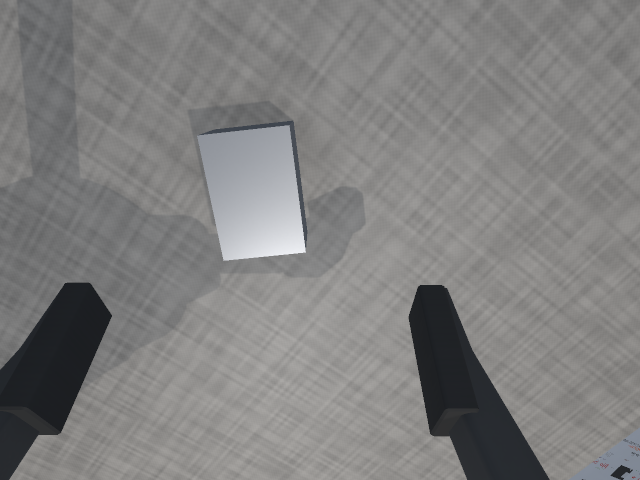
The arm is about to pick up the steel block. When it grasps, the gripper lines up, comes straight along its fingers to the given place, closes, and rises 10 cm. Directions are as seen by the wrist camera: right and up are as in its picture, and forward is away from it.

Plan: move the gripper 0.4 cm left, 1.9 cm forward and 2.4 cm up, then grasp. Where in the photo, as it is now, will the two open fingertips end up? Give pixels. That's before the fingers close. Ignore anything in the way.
(122, 219) and (387, 221)

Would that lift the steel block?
Yes
